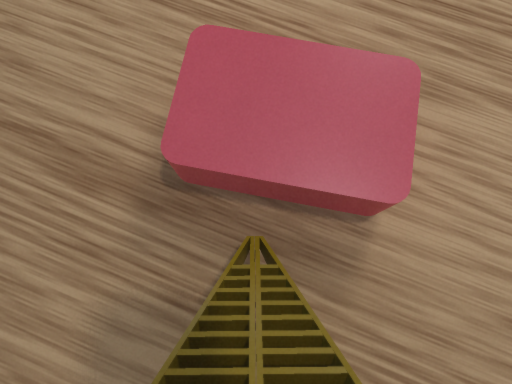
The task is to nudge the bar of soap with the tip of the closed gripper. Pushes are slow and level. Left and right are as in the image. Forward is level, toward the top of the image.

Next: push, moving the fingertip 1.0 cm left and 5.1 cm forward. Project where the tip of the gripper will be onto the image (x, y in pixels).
(230, 112)

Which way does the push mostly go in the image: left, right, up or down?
up

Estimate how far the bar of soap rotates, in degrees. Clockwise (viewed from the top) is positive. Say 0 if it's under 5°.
30

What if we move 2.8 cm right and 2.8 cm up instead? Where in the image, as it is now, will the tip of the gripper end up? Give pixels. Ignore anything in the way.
(352, 232)
